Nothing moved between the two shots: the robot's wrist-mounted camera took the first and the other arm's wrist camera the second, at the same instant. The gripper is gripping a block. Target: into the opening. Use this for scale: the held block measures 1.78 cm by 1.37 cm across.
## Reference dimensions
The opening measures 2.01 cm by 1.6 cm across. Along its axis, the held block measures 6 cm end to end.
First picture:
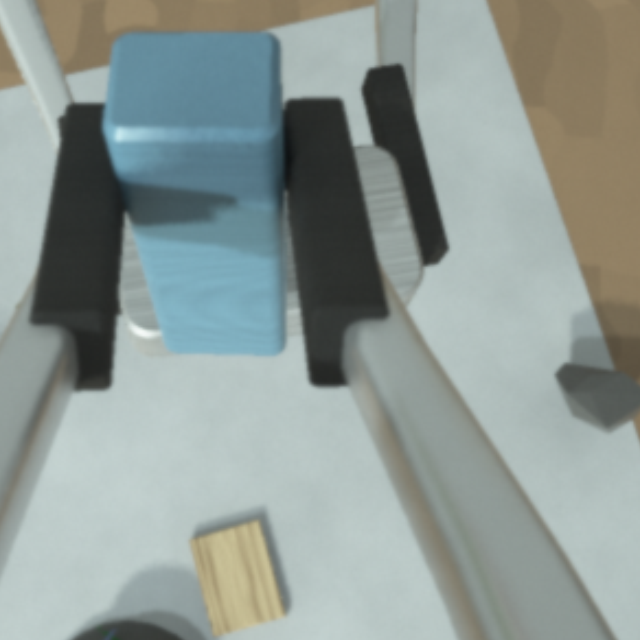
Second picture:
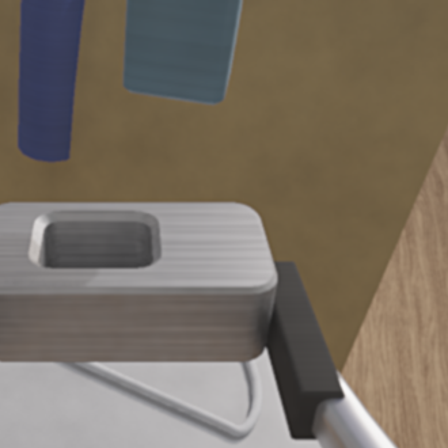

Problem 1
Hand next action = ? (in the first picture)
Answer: Swing the block's back end 5 degrees right and 8 degrees toward the camera, pivoting on its tip. Roll it 12 degrees counterclockwise, as seen from its back end. Shift the block 8.6 mm right and 20.6 mm away from the camera. Then guide it straight in.

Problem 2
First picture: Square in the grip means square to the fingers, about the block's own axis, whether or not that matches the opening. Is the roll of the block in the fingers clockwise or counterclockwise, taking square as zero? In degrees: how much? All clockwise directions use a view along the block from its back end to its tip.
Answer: Clockwise, 4 degrees
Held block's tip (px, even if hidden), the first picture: (226, 313)
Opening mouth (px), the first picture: (290, 237)
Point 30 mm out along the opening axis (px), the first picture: (303, 171)
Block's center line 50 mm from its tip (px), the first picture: (199, 130)
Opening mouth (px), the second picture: (96, 237)
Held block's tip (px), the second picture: (177, 82)
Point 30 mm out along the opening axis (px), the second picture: (91, 70)
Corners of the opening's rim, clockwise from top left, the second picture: (43, 214), (151, 214), (154, 263), (35, 263)
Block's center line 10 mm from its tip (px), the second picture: (183, 27)
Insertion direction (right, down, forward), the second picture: [0.00, 0.78, 0.62]
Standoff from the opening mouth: 21.8 mm
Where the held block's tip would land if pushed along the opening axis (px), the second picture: (171, 190)
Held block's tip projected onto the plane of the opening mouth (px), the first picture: (225, 347)

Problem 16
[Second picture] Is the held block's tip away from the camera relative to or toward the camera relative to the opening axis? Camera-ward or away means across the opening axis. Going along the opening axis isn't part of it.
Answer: Away
